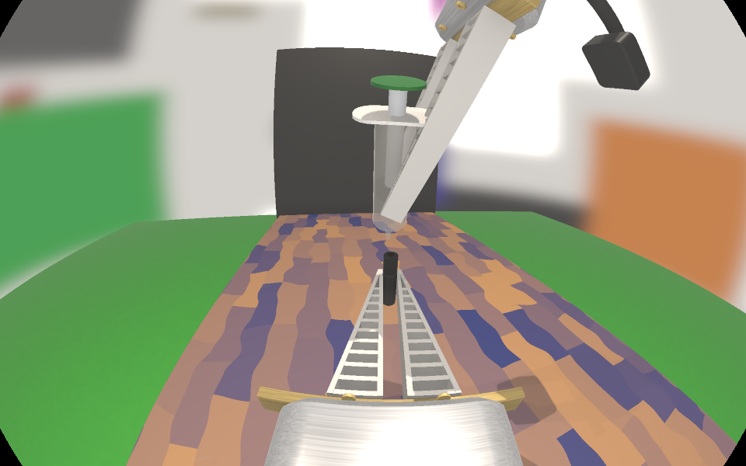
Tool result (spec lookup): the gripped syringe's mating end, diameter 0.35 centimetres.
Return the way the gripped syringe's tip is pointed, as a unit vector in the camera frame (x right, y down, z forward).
[-0.01, 0.70, 0.71]

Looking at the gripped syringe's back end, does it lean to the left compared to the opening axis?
No

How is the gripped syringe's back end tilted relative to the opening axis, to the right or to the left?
Right

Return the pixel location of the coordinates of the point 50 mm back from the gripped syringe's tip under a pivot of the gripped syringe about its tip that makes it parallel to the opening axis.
(390, 156)

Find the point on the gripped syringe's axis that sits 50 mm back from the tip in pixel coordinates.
(393, 167)

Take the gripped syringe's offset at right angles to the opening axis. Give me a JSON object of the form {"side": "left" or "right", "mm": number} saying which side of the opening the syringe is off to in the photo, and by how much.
{"side": "left", "mm": 2.3}

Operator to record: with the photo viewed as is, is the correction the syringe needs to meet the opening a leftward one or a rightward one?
Rightward

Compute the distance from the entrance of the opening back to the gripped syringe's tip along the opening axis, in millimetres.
11.8 mm

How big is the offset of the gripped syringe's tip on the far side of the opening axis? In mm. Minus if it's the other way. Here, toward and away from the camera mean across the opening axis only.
-0.3

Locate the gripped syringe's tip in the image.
(388, 238)

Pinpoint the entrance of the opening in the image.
(391, 254)

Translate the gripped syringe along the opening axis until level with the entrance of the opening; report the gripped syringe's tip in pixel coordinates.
(387, 254)

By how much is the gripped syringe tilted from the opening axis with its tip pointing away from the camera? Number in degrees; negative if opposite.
21

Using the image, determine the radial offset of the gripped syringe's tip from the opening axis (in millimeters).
2.3 mm
